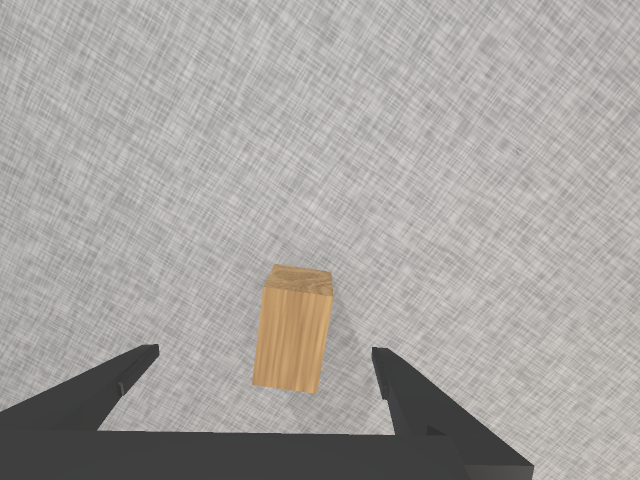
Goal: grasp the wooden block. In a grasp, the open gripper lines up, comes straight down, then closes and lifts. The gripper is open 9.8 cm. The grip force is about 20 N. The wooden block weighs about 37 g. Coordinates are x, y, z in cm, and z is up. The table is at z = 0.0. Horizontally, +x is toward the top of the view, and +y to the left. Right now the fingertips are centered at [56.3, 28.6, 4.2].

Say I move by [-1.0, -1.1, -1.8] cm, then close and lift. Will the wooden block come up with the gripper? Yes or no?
Yes
